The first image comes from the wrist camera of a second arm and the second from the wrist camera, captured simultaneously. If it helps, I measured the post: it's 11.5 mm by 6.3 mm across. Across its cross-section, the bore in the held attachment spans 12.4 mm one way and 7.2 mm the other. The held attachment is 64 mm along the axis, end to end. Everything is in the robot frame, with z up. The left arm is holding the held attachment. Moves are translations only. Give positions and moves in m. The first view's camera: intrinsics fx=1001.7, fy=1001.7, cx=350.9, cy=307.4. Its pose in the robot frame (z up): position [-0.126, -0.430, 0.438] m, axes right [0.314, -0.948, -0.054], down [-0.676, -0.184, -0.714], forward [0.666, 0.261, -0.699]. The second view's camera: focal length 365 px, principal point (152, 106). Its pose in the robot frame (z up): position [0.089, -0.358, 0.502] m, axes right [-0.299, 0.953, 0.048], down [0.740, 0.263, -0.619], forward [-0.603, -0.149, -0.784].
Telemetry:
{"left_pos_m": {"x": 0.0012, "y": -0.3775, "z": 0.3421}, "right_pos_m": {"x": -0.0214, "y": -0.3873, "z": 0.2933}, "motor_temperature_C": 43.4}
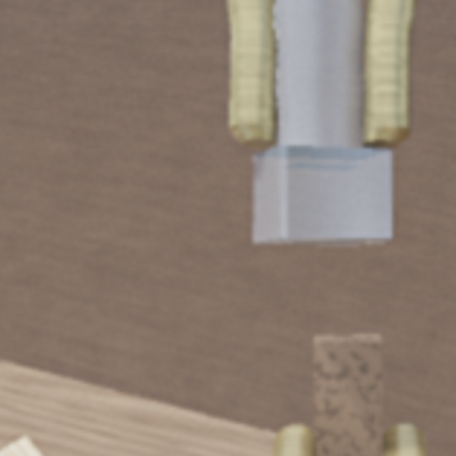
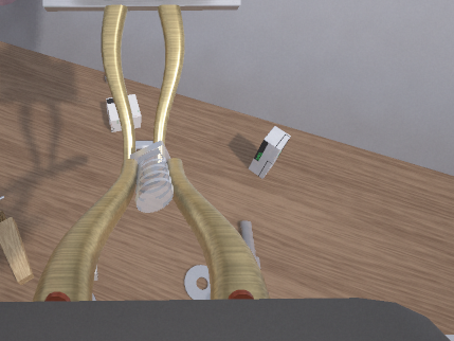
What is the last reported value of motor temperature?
43.4 C
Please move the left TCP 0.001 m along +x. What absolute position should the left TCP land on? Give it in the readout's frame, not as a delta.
{"x": 0.0022, "y": -0.3775, "z": 0.3421}
